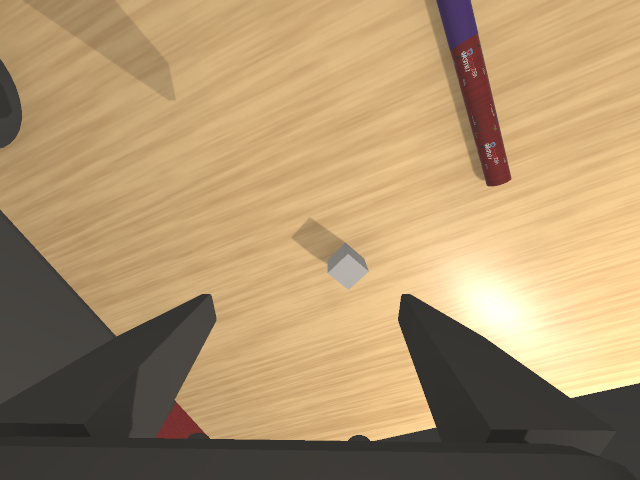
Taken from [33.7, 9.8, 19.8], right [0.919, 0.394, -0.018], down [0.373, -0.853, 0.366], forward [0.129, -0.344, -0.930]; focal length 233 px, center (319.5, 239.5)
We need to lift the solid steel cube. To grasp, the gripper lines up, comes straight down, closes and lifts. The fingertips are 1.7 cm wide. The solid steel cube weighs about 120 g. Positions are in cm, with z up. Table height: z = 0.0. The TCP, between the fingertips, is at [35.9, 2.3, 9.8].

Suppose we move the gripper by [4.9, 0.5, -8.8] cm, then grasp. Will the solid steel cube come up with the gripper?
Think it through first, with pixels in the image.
Open fingertips: [311, 258] and [420, 258]
Their height above the table: 1.0 cm
Way in: clear.
The fingers overlap it by 1.5 cm from their tips.
Width at the pads: 3.4 cm
Once gripped, the pads press on it head-on.
Weight: about 120 g
Center of mass: [346, 265], 0.5 cm horizontally from the middle of where it's gripped
The pads can hold that.
Answer: Yes.
